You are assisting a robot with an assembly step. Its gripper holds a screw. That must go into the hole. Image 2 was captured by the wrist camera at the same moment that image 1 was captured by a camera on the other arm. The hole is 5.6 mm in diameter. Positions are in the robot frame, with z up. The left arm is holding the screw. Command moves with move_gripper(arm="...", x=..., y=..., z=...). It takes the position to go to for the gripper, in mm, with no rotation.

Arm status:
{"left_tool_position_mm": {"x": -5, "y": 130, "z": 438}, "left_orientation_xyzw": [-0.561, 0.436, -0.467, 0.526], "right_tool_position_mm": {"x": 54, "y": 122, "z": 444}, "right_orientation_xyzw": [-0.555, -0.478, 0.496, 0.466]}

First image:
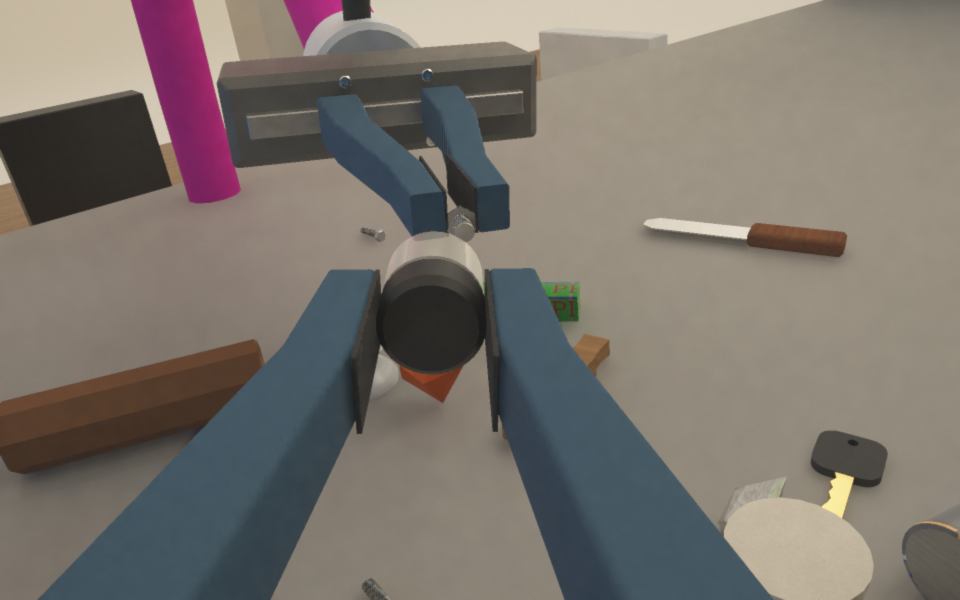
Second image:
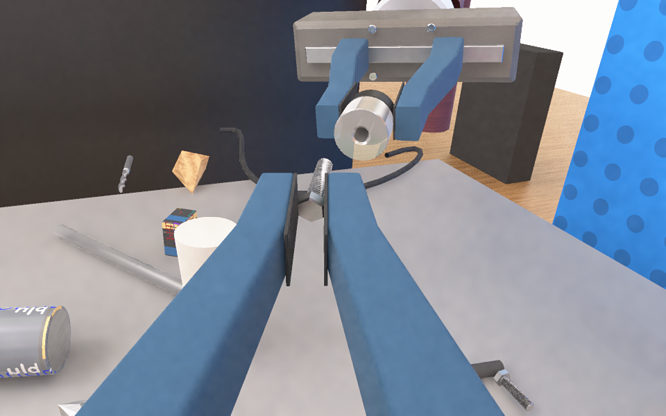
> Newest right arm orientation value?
[-0.555, -0.478, 0.496, 0.466]
